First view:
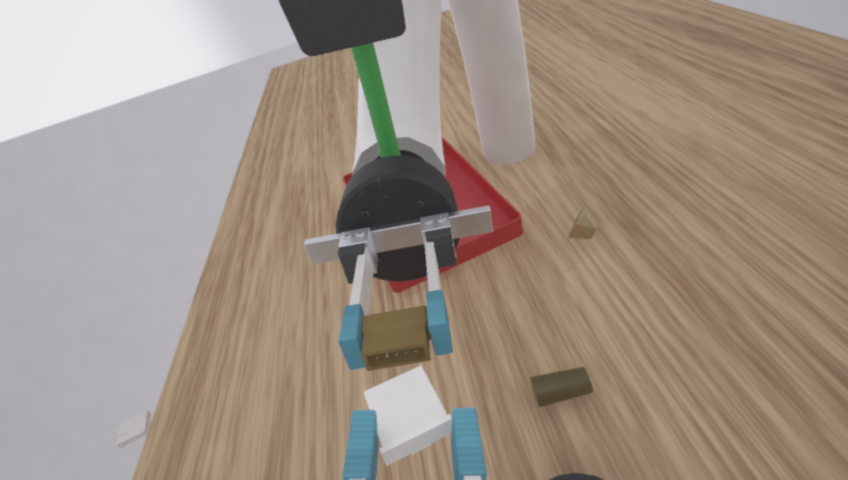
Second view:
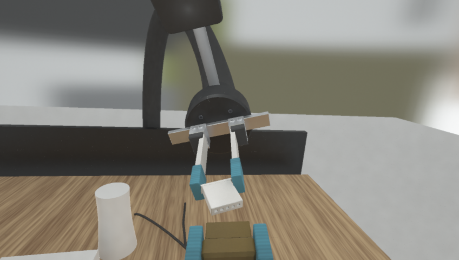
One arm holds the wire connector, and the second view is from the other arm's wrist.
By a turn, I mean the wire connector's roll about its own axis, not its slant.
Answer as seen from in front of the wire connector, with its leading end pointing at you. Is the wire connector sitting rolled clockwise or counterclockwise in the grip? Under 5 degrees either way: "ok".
Clockwise
